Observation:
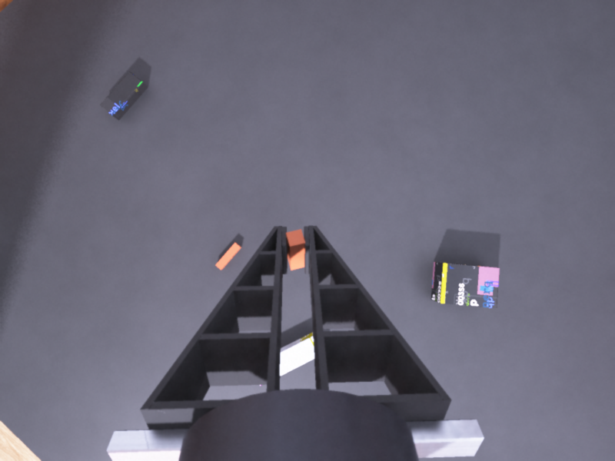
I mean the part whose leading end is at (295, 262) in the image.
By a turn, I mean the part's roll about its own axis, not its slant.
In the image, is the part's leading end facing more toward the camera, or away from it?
Away

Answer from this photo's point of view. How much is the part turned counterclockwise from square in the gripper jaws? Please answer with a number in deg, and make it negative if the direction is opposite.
14
